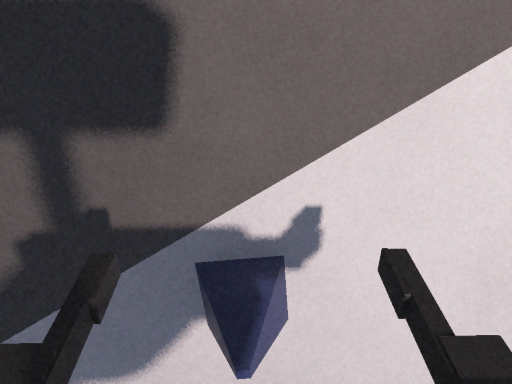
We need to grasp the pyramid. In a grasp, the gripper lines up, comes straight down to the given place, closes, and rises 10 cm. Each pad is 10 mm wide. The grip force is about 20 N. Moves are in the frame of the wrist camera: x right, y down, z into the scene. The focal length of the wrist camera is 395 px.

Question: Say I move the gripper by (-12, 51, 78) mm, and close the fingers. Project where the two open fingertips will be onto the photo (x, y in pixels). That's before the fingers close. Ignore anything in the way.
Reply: (147, 331) and (312, 328)

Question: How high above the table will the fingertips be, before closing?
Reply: 17 mm

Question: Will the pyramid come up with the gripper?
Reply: Yes.
